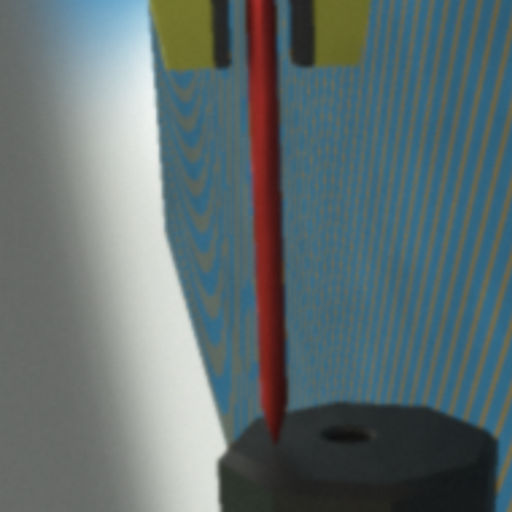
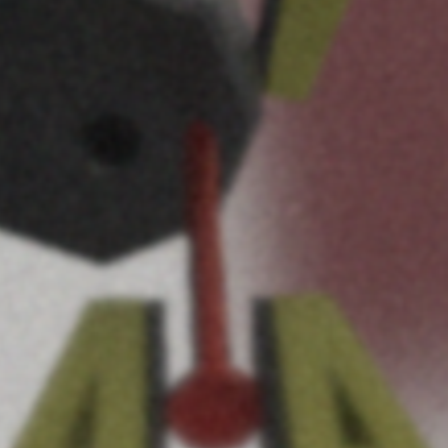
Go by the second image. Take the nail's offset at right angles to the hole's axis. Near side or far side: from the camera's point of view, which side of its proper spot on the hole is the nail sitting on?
Near side
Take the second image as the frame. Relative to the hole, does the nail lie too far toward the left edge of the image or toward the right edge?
It lies too far toward the right edge.
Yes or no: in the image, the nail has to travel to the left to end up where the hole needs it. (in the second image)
Yes
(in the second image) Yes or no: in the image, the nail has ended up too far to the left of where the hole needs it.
No
